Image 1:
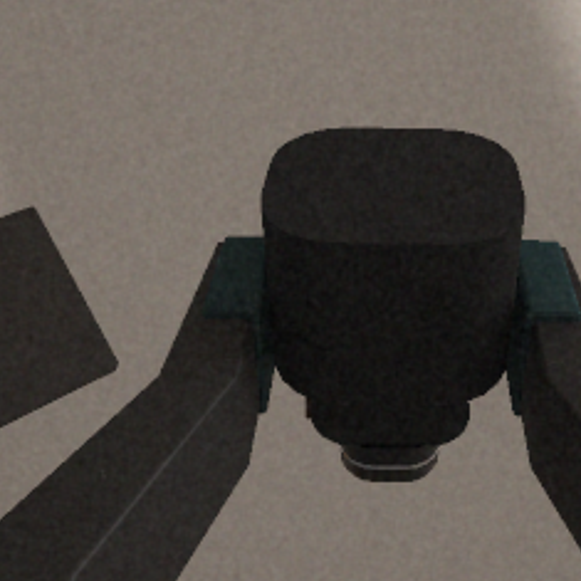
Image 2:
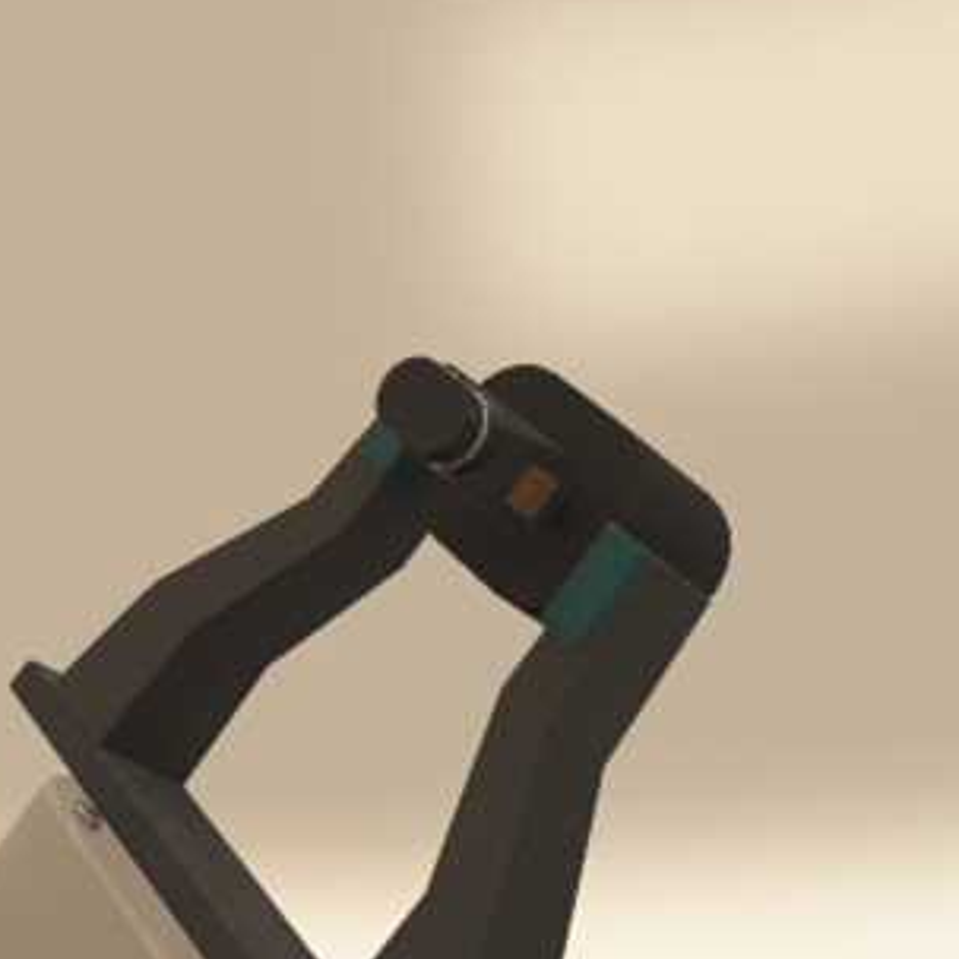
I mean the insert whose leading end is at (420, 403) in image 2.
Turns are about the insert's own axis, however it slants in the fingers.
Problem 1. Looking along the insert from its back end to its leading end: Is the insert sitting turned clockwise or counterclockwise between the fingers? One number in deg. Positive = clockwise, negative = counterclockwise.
1
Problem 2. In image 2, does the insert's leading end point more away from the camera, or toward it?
toward
